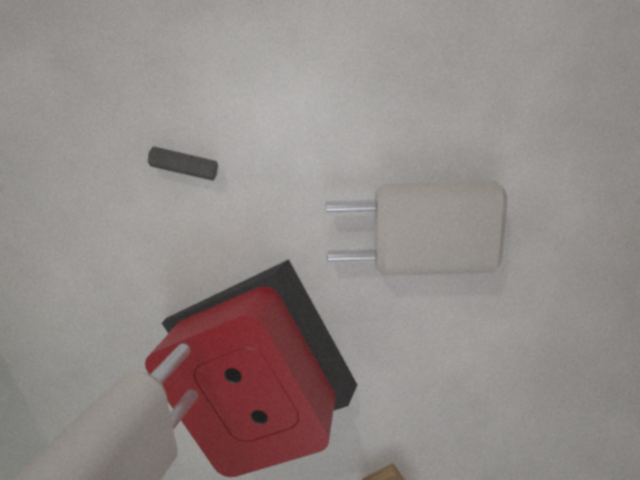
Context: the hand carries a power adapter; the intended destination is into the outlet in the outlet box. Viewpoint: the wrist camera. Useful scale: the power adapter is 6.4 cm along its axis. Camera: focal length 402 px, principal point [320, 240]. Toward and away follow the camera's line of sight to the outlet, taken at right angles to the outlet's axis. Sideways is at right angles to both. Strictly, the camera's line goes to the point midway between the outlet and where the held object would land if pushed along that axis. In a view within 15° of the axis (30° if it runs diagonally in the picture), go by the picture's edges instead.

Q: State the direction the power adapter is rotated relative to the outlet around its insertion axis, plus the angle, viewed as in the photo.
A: clockwise, 26.6°
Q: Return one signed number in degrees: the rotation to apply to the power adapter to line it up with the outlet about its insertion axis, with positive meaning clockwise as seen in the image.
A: -26.6
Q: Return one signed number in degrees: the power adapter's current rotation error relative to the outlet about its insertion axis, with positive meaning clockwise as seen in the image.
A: 26.6
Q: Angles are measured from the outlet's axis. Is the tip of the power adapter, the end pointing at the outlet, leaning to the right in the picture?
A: Yes
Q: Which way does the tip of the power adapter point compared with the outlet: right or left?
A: Right
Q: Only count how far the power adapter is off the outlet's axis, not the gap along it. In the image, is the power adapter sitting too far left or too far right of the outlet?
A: Left
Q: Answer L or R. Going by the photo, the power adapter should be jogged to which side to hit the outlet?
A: R
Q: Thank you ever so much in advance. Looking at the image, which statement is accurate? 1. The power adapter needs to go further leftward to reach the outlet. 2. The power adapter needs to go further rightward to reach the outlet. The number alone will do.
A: 2
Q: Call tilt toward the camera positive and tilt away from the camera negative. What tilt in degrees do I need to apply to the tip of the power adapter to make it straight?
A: -7.4°
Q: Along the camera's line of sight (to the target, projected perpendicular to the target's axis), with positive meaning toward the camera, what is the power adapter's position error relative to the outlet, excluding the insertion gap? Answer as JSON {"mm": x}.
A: {"mm": 2.2}
